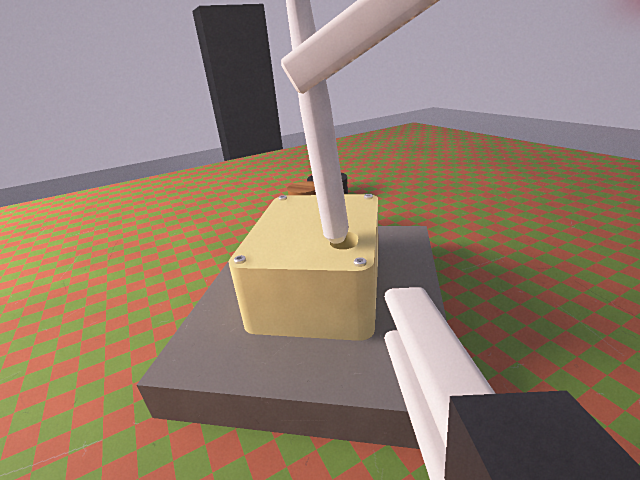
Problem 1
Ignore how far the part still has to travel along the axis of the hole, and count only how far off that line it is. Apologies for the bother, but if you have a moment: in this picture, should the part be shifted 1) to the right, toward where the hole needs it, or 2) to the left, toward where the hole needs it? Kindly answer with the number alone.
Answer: 1
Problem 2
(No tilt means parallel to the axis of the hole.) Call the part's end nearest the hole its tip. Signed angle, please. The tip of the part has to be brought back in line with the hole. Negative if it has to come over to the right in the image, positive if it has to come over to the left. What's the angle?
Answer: 5°
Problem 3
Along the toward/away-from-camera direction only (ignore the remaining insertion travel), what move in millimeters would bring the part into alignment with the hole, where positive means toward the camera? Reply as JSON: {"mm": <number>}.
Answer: {"mm": -2.4}
